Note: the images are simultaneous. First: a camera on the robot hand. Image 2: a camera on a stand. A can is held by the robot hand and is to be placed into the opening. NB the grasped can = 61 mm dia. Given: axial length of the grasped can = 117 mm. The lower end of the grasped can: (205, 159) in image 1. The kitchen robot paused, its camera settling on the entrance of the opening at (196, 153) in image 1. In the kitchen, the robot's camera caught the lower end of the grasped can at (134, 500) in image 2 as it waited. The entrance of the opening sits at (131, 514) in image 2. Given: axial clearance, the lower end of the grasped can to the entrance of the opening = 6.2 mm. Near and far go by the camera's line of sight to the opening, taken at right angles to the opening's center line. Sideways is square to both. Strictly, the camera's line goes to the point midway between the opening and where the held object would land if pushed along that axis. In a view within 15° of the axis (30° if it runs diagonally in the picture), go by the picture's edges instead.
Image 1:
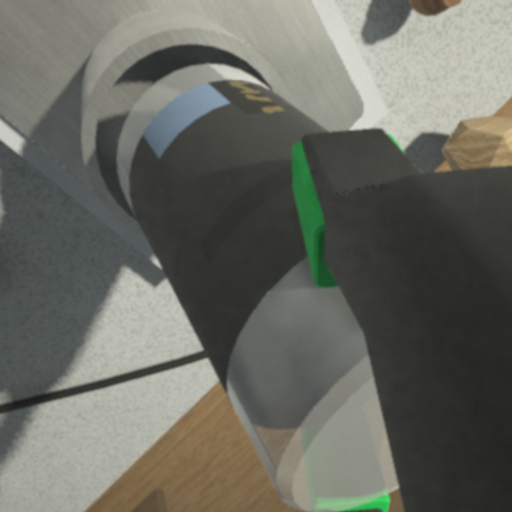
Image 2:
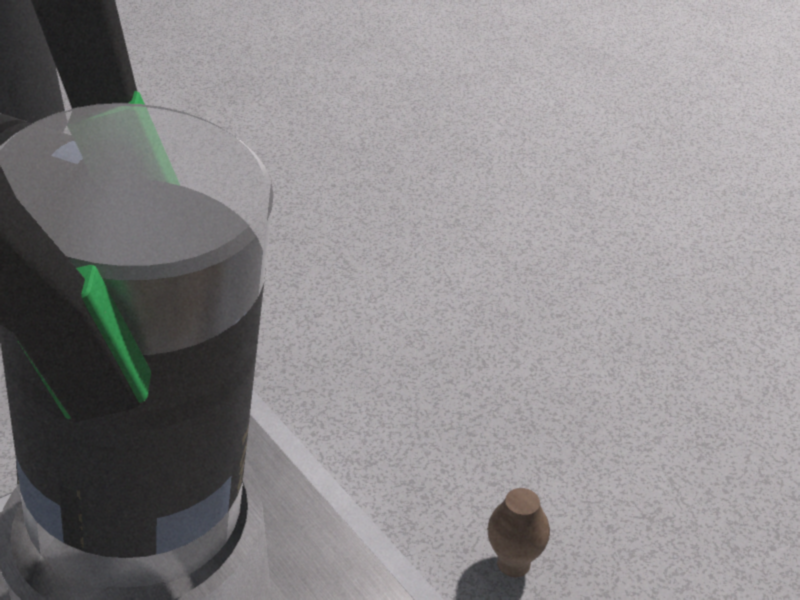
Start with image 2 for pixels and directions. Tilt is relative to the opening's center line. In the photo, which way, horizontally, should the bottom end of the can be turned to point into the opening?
Right

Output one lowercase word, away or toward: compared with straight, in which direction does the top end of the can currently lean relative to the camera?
toward
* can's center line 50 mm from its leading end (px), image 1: (268, 233)
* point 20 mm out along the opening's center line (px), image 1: (208, 175)
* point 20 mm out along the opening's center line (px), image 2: (121, 468)
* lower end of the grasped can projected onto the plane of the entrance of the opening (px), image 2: (137, 514)
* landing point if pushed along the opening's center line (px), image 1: (201, 152)

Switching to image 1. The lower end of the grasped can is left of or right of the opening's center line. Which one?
right

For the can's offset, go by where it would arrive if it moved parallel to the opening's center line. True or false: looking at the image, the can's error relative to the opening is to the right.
True
